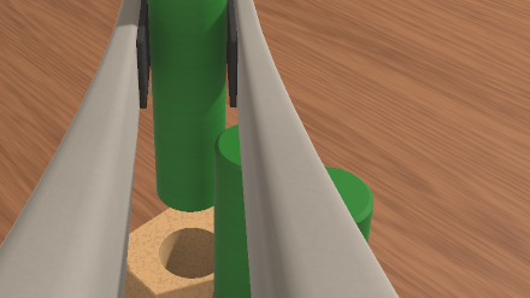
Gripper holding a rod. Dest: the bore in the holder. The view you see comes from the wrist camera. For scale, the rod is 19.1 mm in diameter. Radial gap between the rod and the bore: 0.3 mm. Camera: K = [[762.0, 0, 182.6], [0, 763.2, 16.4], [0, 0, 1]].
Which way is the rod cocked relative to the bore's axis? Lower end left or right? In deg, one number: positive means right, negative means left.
0

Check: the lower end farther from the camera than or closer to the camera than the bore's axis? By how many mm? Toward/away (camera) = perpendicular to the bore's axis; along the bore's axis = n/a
0.0 mm
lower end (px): (190,190)
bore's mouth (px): (192,252)
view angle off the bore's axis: 44°
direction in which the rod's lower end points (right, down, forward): [0.02, 0.87, 0.49]

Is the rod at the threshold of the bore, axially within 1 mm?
no
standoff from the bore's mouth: 23.8 mm
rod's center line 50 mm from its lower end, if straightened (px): (188,35)
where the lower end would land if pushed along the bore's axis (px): (191,252)
